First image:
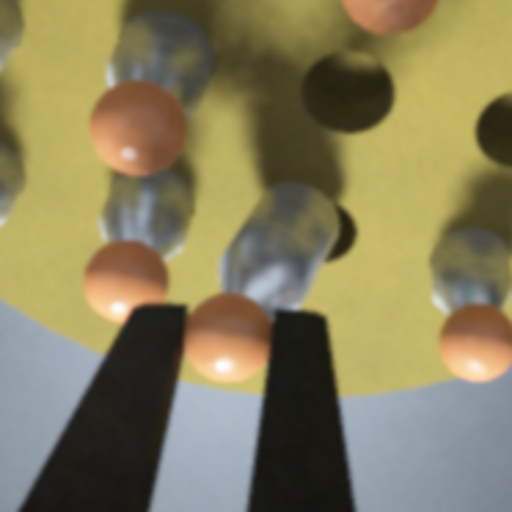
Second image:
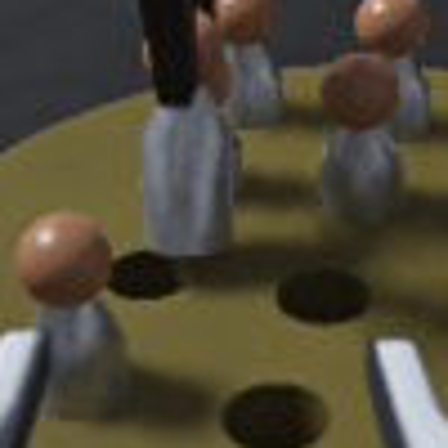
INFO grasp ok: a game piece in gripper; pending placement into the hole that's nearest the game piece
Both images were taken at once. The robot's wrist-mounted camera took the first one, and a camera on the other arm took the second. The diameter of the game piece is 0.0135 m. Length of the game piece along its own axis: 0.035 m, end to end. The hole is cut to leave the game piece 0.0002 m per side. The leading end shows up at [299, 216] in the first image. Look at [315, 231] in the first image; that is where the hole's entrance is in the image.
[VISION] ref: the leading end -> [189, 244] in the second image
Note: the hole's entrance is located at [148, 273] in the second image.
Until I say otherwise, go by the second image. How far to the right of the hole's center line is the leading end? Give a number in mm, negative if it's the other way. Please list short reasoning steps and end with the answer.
Leading end at [189, 244], hole at [148, 273]
Gap along the axis ≈ 3.9 mm
Pushed straight in, it lands at [191, 265]
Its miss has a component of 42.6 px to the right
Scale that way ≈ 6.67 px/mm
Offset = 42.6 / 6.67 = 6.4 mm
=> 6.4
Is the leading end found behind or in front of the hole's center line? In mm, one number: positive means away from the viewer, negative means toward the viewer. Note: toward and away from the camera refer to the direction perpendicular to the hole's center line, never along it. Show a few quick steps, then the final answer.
The second image: leading end at [189, 244], hole at [148, 273]
The first image: leading end at [299, 216], hole at [315, 231]
Let g be the gap along the axis, d the offset away from the second image's camera, and s the offset to the right in the second image
s ≈ 6.4 mm
In the second image it looks 3.7 mm out along the axis: 0.83 g + 0.56 d - 0.01 s = 3.7
In the first image it looks -2.8 mm across the axis (right is positive): -0.96 d - 0.27 s = -2.8
Solving: g = 3.8 mm, d = 1.1 mm
=> 1.1
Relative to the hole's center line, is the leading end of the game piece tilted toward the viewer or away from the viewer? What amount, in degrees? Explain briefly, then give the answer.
If it were straight, the game piece would be seen about 57° from end-on
It's seen about 72° from end-on
Its back end leans 72 - 57 = 15° away from the viewer, so its leading end points toward the viewer
=> toward, 15°
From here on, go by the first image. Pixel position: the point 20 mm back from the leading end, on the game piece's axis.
[253, 294]
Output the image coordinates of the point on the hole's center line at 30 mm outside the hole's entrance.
[302, 361]
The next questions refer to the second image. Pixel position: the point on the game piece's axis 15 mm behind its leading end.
[187, 146]
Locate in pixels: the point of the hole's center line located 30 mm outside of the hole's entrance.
[131, 94]
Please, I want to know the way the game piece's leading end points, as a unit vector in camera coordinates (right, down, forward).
[0.02, 0.98, 0.19]
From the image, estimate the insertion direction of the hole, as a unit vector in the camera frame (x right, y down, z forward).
[0.07, 0.90, 0.43]
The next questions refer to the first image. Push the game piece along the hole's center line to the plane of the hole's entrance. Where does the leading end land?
[301, 201]
